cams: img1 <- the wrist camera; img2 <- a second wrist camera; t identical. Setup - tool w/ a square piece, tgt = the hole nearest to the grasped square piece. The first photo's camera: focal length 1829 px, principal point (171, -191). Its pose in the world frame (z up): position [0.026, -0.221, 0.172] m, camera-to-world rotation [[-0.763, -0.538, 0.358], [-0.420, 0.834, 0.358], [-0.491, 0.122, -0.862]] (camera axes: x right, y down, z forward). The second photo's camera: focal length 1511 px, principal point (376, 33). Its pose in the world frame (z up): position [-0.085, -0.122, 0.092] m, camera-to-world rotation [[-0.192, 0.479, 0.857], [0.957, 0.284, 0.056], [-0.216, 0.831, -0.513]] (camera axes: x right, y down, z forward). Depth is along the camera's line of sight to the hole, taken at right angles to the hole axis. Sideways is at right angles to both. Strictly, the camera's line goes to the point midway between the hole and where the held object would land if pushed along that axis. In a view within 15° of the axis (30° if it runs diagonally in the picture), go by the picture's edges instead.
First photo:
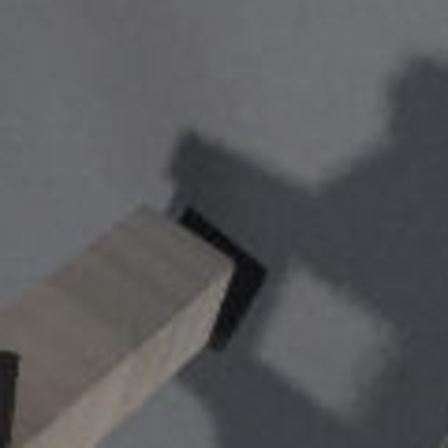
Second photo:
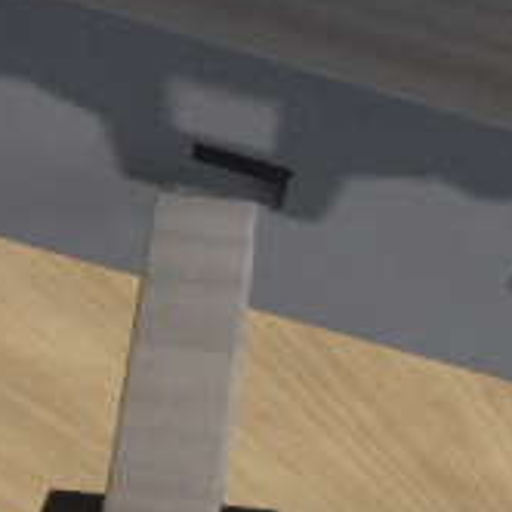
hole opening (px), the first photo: (200, 277)
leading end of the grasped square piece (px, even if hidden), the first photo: (178, 270)
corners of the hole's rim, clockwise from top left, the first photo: (180, 199), (270, 271), (220, 356), (133, 284)
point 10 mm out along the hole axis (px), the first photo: (147, 315)
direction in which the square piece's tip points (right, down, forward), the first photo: [0.54, -0.24, 0.80]
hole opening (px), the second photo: (237, 176)
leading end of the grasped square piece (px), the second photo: (207, 211)
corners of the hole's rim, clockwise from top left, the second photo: (191, 140), (294, 170), (279, 210), (182, 182)
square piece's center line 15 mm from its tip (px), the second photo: (187, 348)
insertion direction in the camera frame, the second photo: [0.22, -0.83, 0.51]
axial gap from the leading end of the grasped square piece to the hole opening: 4 mm
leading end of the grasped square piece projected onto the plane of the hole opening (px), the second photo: (218, 175)
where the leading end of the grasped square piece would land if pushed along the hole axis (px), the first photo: (200, 255)
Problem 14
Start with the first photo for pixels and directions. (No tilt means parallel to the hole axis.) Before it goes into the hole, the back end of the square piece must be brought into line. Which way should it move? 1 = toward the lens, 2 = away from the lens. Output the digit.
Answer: 1
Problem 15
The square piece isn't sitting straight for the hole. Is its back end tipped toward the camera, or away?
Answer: Away
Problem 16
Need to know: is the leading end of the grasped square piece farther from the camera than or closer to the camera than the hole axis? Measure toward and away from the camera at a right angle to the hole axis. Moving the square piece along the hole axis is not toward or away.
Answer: closer
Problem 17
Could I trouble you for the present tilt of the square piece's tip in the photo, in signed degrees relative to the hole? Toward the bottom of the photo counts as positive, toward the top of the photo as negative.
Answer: -3°
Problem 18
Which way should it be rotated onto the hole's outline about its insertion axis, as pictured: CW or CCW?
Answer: CW
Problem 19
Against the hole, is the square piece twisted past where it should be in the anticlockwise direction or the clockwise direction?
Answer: anticlockwise
